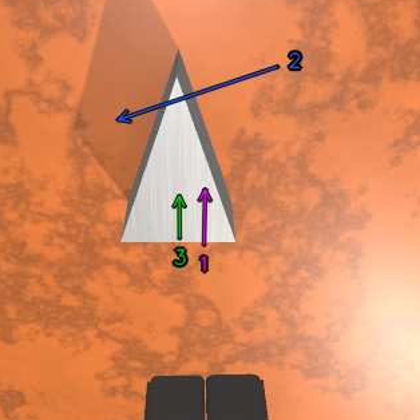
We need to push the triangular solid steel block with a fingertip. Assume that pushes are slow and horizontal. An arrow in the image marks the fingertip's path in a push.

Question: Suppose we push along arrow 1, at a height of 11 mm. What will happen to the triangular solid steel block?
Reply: It slides, and turns counterclockwise by about 10° (seen from above).
